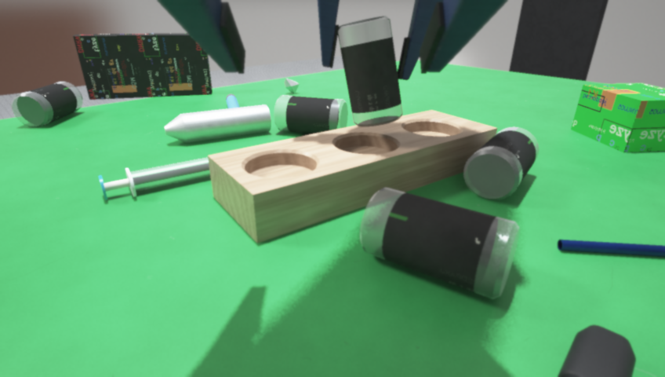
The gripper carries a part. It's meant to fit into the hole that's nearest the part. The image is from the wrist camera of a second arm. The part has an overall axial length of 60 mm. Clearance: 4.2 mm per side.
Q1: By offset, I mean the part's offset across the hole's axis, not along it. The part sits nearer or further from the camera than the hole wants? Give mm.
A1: Further, 7.1 mm.
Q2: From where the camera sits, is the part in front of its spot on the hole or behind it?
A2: behind
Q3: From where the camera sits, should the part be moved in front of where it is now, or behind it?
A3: in front
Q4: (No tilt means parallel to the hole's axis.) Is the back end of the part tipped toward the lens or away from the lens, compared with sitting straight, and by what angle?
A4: Away from the lens, 4.9°
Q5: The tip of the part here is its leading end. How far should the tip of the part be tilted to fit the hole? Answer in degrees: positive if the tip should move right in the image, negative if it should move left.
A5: -12.1°
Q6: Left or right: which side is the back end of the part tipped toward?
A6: Left
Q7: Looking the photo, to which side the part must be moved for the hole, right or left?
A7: Left
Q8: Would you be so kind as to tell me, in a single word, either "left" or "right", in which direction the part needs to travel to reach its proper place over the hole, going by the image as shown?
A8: left
